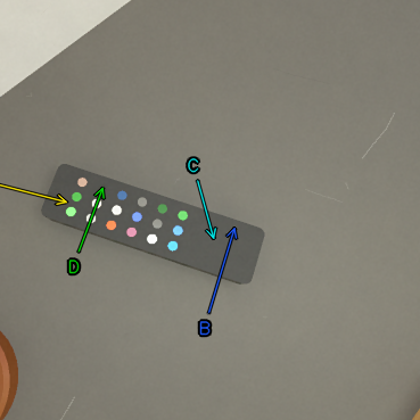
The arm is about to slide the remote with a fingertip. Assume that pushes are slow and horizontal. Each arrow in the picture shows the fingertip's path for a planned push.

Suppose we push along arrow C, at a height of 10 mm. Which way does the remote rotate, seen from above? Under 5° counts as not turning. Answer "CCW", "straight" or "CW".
CW
